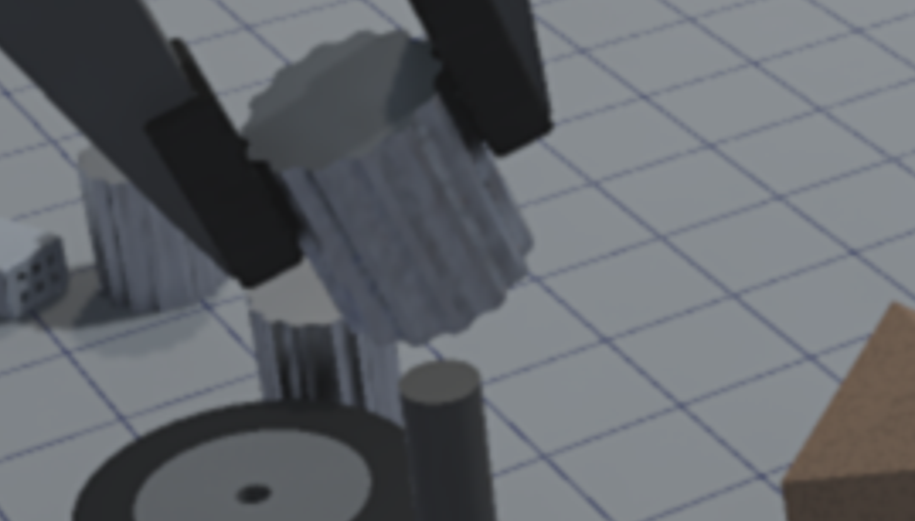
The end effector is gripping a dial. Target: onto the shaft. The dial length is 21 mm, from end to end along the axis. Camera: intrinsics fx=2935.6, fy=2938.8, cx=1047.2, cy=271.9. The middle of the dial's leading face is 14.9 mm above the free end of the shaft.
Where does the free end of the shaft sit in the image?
[439, 381]
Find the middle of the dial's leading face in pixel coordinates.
[437, 274]
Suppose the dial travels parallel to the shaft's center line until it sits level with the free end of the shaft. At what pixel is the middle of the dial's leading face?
[454, 411]
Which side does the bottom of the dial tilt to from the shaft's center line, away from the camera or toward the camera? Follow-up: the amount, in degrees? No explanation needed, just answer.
away, 9°
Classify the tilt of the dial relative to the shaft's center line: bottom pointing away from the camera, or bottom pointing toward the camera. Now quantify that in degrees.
away, 9°
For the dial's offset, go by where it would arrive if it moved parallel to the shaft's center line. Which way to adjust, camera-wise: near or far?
Far.
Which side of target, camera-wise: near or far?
Near.
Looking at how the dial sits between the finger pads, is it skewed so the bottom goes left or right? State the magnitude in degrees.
0°
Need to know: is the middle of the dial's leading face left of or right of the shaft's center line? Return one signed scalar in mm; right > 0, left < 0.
1.0
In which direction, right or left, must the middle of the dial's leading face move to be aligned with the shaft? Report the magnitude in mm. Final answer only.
left, 1.0 mm
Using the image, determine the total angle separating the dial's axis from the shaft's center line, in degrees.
19°
